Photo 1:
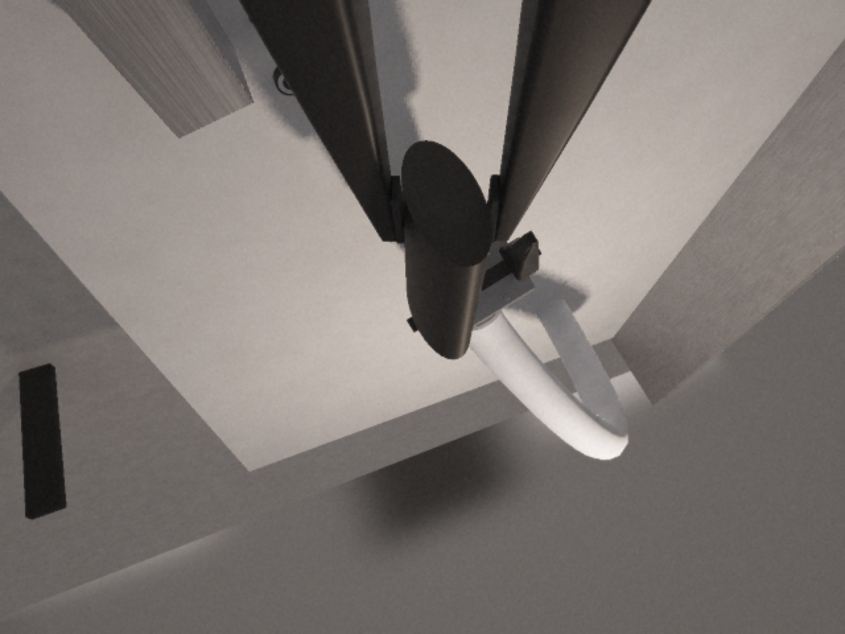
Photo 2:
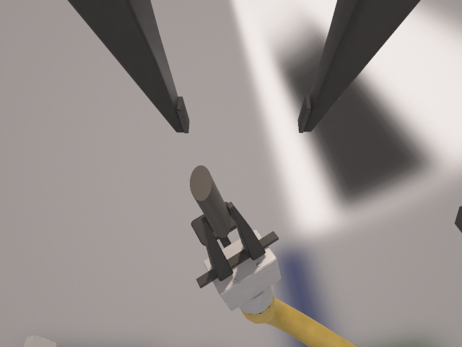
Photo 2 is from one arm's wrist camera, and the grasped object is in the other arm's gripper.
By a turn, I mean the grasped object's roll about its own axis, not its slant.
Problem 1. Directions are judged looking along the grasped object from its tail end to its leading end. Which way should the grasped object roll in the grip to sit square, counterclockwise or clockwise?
clockwise
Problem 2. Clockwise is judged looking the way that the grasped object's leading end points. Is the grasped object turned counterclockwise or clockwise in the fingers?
counterclockwise
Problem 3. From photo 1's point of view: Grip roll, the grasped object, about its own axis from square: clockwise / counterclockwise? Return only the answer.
counterclockwise
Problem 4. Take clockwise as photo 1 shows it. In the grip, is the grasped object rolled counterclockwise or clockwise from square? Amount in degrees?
counterclockwise, 19°
